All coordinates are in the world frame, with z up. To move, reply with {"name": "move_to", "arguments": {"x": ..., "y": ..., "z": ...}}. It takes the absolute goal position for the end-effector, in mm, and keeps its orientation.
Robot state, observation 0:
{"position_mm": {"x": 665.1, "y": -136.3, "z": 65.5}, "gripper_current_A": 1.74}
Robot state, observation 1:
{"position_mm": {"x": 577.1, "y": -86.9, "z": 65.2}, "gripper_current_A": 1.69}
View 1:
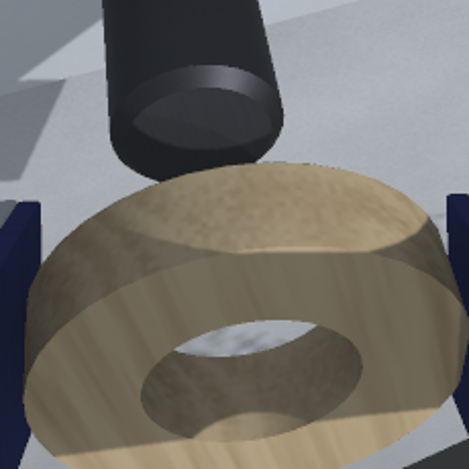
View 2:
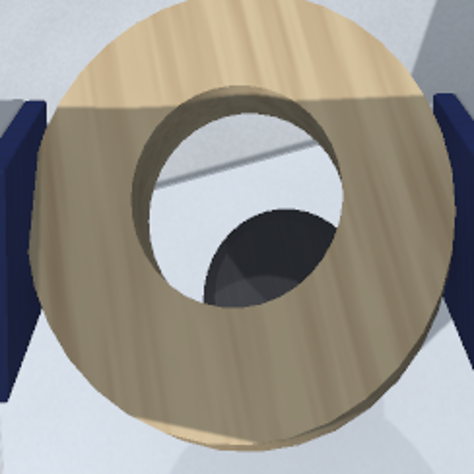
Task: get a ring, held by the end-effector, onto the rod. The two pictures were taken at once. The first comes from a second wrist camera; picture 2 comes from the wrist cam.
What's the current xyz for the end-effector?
{"x": 577.1, "y": -86.9, "z": 65.2}

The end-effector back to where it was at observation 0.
{"name": "move_to", "arguments": {"x": 665.1, "y": -136.3, "z": 65.5}}

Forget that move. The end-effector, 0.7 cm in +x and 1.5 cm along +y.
{"name": "move_to", "arguments": {"x": 584.1, "y": -71.9, "z": 65.2}}

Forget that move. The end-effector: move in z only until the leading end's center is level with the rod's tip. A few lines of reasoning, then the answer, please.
Now at {"x": 577.1, "y": -86.9, "z": 65.2}
Move by {"x": 0.0, "y": 0.0, "z": -16.7}
x: 577.1 + 0.0 = 577.1
y: -86.9 + 0.0 = -86.9
z: 65.2 - 16.7 = 48.5
So: {"name": "move_to", "arguments": {"x": 577.1, "y": -86.9, "z": 48.5}}
